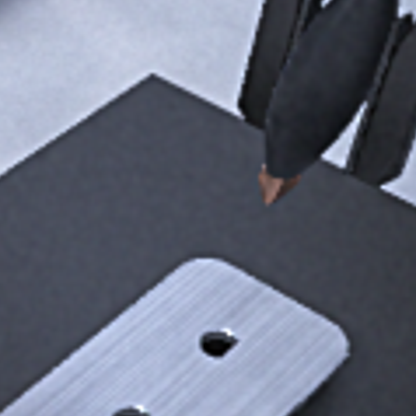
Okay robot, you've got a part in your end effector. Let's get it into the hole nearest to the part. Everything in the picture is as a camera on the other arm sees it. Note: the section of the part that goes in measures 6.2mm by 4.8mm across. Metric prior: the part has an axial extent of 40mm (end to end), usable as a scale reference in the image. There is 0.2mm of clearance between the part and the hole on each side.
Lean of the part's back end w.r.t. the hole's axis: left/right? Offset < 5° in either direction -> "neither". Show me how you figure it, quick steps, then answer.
Tip at (270, 198)
30 mm back along its center line: (347, 40)
If it were straight, that would be at (307, 22)
The difference has a component of 42.5 px right
At about 7.54 px/mm, that's 42.5 / 7.54 = 5.6 mm
Its back end leans asin(5.6 / 30) = 11° that way, so its tip points left
So: right

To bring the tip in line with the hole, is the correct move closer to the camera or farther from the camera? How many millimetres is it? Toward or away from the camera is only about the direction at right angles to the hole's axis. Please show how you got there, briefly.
Tip at (270, 198), hole at (219, 343)
Gap along the axis ≈ 28.4 mm
Pushed straight in, it lands at (242, 331)
Its miss has a component of 16.6 px farther from the camera
Scale that way ≈ 4.15 px/mm
Offset = 16.6 / 4.15 = 4.0 mm
So: 4.0 mm closer

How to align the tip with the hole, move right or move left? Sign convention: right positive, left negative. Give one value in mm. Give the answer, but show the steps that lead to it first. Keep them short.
Tip at (270, 198), hole at (219, 343)
Gap along the axis ≈ 28.4 mm
Pushed straight in, it lands at (242, 331)
Its miss has a component of 20.1 px right
Scale that way ≈ 6.0 px/mm
Offset = 20.1 / 6.0 = 3.4 mm
So: -3.4

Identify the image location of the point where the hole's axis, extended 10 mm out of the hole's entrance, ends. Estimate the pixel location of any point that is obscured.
(228, 300)

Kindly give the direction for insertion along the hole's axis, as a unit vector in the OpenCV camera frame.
[-0.04, 0.66, 0.75]

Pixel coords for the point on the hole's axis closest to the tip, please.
(245, 210)
